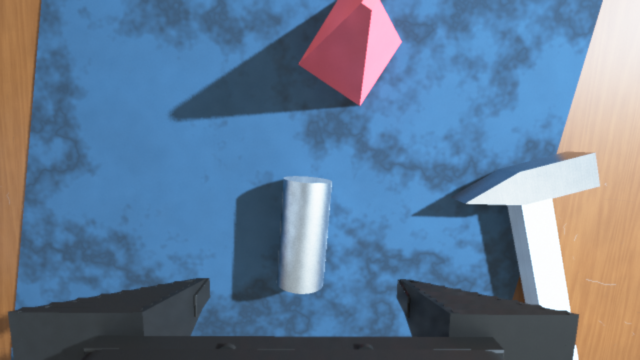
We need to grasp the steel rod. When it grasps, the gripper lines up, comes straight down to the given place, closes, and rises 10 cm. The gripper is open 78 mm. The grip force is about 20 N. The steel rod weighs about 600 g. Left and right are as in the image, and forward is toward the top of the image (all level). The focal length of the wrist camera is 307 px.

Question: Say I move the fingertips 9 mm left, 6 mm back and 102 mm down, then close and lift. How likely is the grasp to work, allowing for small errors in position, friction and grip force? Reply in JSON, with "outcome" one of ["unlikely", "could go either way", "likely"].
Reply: {"outcome": "likely"}

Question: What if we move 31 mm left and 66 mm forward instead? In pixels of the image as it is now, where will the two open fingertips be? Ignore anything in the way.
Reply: (121, 126) and (323, 129)

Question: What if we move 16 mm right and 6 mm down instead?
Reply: (252, 280) and (430, 282)

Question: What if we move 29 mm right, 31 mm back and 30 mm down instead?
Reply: (287, 315) and (434, 316)
